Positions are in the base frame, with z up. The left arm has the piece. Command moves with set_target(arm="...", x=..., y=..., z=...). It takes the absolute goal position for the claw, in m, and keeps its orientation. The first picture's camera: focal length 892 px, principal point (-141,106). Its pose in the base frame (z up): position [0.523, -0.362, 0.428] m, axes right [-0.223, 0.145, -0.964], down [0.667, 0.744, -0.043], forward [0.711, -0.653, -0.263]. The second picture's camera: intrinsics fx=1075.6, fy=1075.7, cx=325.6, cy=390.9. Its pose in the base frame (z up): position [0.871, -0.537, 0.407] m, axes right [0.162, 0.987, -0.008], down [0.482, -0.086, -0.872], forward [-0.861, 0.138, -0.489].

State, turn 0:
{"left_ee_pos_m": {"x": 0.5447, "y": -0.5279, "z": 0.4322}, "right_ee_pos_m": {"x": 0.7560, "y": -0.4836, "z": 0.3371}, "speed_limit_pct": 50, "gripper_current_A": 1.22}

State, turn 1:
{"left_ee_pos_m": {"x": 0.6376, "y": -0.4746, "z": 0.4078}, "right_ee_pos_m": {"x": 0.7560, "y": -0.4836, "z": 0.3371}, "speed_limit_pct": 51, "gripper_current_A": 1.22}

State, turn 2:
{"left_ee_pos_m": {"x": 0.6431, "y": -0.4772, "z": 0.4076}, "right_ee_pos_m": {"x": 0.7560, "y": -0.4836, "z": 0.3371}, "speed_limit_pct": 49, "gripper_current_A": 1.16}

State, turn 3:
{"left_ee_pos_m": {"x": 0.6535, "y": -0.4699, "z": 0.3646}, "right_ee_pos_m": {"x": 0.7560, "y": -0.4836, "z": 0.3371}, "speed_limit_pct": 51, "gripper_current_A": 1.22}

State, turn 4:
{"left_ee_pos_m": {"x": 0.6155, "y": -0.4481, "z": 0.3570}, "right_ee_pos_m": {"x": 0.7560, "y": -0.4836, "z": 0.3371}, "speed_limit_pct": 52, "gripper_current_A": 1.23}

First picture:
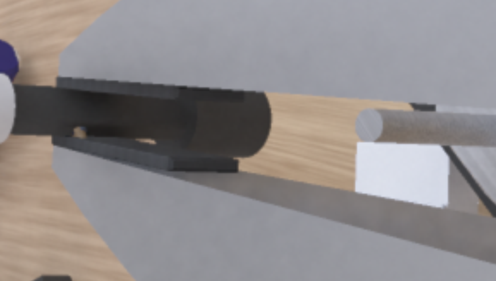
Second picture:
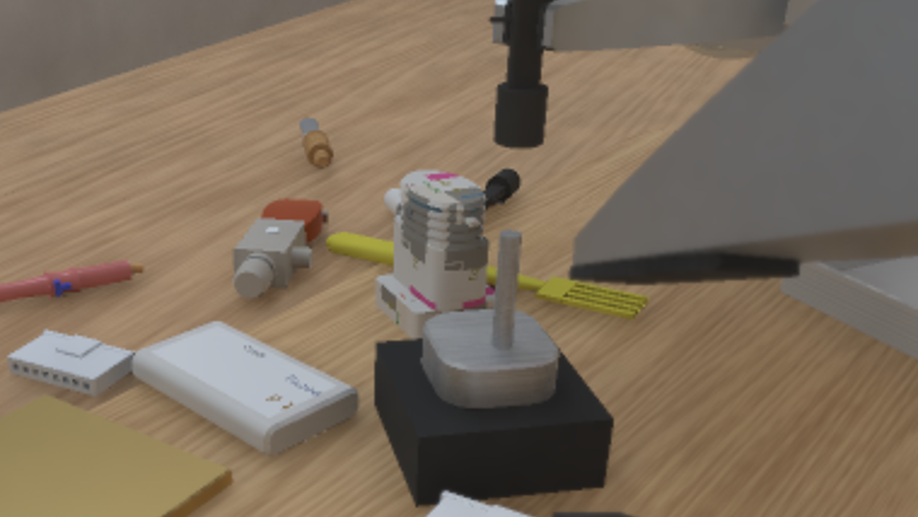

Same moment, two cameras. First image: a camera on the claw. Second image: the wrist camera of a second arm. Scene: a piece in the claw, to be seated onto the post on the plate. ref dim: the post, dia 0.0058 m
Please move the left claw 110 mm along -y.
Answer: set_target(arm="left", x=0.6155, y=-0.5581, z=0.3570)
